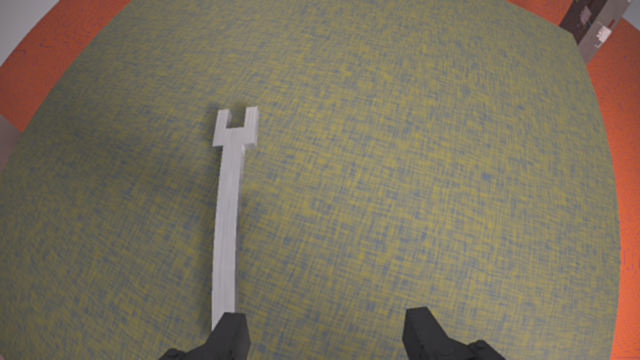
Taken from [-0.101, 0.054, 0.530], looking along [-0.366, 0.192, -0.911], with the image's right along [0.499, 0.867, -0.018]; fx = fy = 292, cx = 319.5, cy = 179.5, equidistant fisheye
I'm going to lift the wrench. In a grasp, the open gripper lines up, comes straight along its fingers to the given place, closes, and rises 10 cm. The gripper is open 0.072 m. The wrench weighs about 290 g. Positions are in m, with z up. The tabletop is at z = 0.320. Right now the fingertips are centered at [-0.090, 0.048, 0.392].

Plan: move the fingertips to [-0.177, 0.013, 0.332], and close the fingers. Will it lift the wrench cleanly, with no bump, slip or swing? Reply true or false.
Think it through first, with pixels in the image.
Open fingertips: [179, 235] and [271, 237]
Their height above the table: 0.012 m
Way in: clear.
The fingers overlap it by 0.004 m from their tips.
Width at the pads: 0.016 m
Once gripped, the pads press on it head-on.
Weight: about 290 g
Center of mass: [229, 206]
The pads can hold that.
Answer: true

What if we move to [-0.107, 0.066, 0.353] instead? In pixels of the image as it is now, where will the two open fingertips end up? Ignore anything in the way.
[276, 286] and [396, 281]

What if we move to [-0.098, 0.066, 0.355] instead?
[284, 299] and [405, 294]

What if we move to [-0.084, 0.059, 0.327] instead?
[291, 321] and [397, 316]
